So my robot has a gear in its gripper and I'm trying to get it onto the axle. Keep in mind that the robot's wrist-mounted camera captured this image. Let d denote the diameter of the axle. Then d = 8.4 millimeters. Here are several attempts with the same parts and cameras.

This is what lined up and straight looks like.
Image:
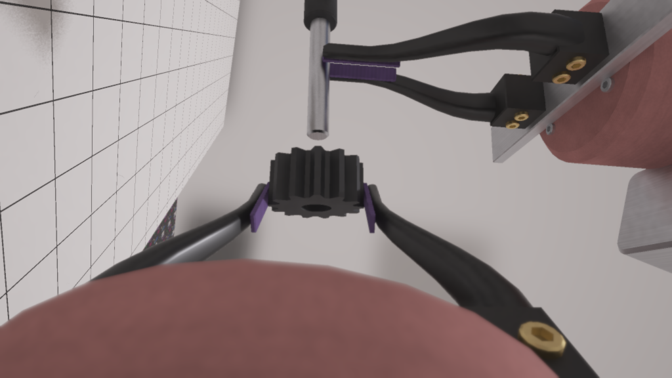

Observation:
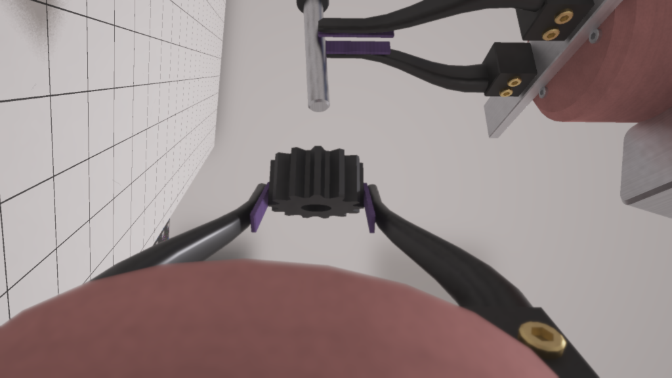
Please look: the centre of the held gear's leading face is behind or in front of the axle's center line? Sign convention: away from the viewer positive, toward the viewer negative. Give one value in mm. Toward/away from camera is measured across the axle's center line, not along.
3

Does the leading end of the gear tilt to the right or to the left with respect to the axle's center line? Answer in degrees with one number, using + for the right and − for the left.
4

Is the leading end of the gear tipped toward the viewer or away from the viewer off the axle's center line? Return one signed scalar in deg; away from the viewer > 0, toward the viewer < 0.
-3
